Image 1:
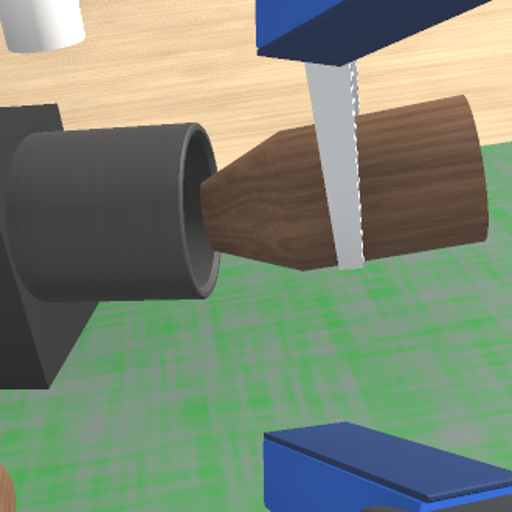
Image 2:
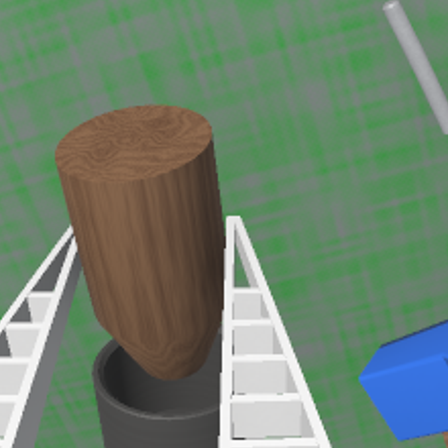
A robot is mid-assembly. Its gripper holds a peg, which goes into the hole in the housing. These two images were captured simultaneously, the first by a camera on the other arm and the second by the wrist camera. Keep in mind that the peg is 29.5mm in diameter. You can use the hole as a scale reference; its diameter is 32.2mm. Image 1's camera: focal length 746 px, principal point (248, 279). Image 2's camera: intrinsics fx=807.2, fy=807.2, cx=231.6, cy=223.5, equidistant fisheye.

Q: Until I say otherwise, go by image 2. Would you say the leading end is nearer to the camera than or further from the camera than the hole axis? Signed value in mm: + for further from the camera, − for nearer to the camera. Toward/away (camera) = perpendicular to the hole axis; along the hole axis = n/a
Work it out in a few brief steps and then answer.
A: Image 2: leading end at (174, 356), hole at (174, 363)
Image 1: leading end at (210, 216), hole at (204, 211)
Let g be the gap along the axis, d the offset away from image 2's camera, and s the offset to the right in image 2
s ≈ 0.1 mm
In image 2 it looks 1.7 mm out along the axis: 0.8 g + 0.6 d = 1.7
In image 1 it looks 1.1 mm across the axis (down is positive): 0.85 d + 0.52 s = 1.1
Solving: g = 1.2 mm, d = 1.2 mm
Answer: 1.2

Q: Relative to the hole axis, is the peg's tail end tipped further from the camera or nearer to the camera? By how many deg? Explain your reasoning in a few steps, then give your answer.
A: If it were straight, the peg would be seen about 53° from end-on
It's seen about 47° from end-on
Its tail end leans 53 - 47 = 6° nearer to the camera, so its leading end points further from the camera
Answer: nearer, 6°

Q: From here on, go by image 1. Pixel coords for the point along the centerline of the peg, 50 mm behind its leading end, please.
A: (449, 172)

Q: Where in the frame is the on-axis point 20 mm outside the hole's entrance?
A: (298, 207)

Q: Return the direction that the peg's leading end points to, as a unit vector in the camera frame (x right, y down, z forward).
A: [-0.97, 0.16, 0.17]

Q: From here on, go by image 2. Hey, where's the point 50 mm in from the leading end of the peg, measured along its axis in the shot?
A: (136, 161)

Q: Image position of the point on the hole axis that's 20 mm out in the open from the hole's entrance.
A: (167, 287)

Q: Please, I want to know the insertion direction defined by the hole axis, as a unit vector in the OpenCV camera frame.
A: [0.03, 0.89, 0.46]

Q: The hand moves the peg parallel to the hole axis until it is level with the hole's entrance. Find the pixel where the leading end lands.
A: (174, 360)

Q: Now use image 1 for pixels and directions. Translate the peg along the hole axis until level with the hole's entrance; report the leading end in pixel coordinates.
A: (204, 216)
